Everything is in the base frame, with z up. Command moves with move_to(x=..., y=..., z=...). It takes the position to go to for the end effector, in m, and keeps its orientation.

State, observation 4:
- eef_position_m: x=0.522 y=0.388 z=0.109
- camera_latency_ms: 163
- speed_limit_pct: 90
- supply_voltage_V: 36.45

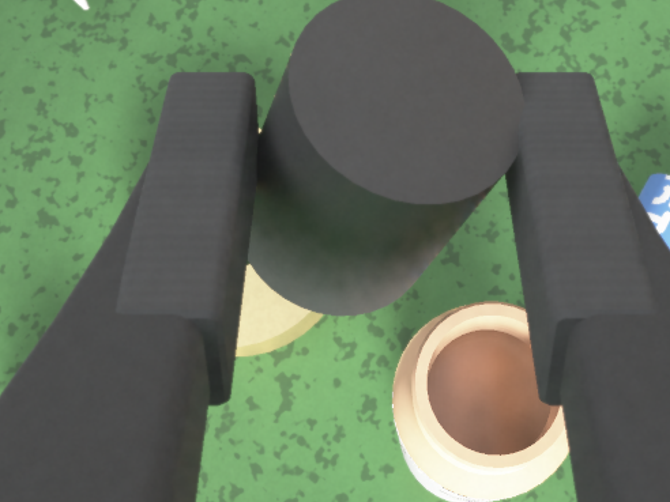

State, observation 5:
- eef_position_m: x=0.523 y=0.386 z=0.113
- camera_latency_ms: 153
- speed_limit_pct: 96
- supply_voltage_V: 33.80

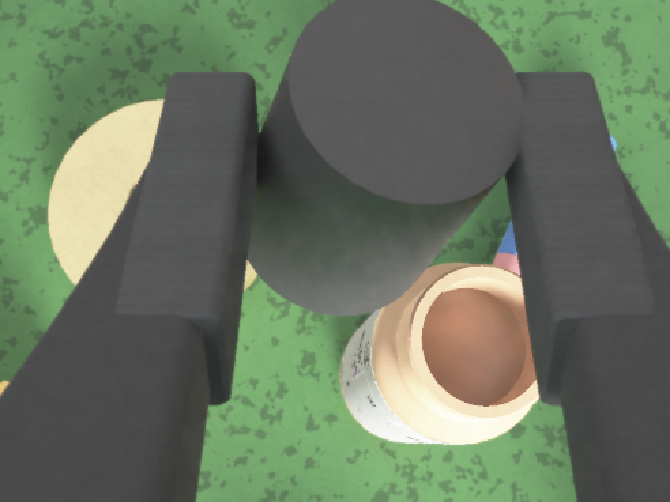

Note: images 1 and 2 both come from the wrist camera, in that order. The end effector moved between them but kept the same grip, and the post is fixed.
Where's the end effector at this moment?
x=0.523 y=0.386 z=0.113
